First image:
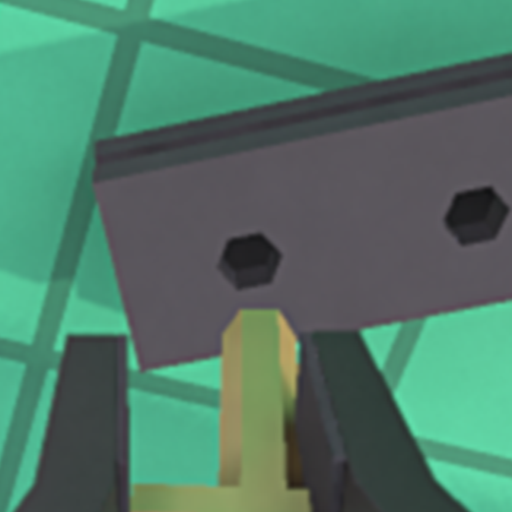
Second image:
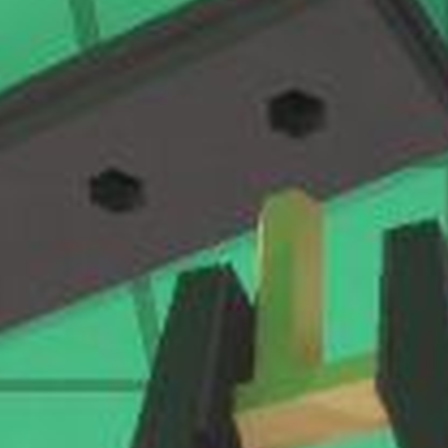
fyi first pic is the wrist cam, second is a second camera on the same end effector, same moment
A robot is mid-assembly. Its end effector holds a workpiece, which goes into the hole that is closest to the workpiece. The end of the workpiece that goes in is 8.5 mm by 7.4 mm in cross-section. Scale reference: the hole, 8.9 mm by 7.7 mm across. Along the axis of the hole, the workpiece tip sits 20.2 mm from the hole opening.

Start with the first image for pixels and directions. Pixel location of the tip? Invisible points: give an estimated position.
[258, 333]

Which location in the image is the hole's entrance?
[249, 261]

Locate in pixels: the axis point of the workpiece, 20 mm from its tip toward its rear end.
[260, 434]

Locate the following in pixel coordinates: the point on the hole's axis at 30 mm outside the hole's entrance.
[273, 372]

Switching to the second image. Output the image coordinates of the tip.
[291, 213]

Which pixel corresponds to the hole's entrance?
[297, 114]

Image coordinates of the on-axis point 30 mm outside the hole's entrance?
[280, 271]

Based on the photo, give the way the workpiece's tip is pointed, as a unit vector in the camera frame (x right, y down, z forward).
[-0.08, -0.63, 0.77]

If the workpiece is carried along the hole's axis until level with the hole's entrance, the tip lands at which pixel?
[301, 112]

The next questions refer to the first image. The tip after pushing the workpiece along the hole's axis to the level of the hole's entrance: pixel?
[243, 263]

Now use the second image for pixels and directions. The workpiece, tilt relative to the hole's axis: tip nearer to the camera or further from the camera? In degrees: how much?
6° further

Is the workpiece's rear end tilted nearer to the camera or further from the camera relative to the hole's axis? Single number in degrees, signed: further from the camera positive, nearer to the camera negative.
-6

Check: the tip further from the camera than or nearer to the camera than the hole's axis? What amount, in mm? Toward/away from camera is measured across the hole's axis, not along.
0.5 mm nearer

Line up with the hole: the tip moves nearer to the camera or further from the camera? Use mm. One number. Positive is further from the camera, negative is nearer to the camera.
0.5

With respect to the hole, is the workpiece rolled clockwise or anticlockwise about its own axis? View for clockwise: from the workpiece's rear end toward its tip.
clockwise

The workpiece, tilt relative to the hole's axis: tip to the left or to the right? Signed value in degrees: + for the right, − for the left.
-2

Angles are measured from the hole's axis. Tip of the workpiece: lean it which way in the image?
Right

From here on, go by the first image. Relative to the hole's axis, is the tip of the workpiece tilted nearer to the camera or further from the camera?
nearer

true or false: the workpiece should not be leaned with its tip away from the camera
false
